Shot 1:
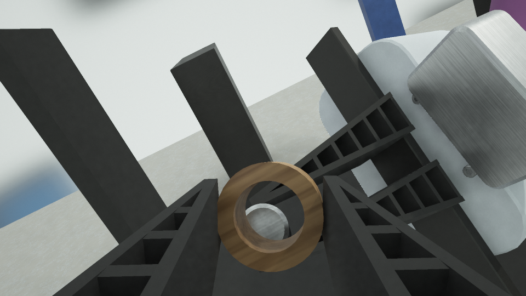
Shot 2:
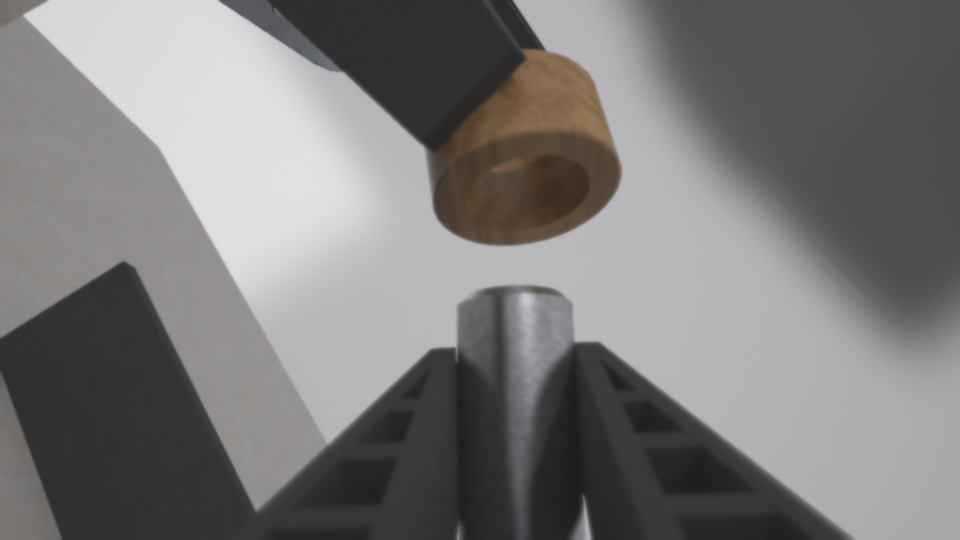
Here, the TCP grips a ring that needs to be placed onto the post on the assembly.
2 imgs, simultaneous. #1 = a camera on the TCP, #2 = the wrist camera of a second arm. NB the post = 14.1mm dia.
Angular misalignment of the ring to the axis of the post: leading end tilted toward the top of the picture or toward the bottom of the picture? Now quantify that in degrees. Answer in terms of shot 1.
Up, 14°
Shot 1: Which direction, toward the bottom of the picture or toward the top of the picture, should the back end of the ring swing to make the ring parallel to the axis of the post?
Up
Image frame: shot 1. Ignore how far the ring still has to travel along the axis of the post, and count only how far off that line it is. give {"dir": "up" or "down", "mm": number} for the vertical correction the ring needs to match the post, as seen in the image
{"dir": "down", "mm": 4}
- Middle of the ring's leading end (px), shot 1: (275, 208)
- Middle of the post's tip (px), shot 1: (263, 229)
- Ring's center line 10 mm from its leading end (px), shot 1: (269, 215)
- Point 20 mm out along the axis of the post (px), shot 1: (260, 223)
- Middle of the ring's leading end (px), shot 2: (528, 195)
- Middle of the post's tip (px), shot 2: (514, 296)
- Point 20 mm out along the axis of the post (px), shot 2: (509, 146)
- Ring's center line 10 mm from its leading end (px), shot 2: (513, 132)
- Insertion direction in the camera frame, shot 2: [0.02, 0.96, -0.27]
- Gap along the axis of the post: 11 mm
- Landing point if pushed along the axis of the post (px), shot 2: (531, 286)
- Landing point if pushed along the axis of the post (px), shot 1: (275, 213)
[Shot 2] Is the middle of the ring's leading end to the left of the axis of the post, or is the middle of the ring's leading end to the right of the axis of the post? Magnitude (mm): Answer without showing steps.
Right, 2 mm
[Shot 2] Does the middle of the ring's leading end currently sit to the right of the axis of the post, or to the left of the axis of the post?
Right
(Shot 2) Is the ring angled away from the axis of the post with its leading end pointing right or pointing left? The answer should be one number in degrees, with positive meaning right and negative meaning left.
+9
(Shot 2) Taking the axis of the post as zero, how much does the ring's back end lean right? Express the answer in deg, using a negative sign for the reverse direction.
-9
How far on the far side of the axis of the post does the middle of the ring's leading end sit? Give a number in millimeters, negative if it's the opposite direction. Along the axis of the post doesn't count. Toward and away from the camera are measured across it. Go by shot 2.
-5
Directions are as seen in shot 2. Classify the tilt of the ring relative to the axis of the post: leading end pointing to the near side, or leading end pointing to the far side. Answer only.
Near side
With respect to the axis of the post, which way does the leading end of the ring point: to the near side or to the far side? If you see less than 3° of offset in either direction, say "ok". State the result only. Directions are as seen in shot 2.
Near side
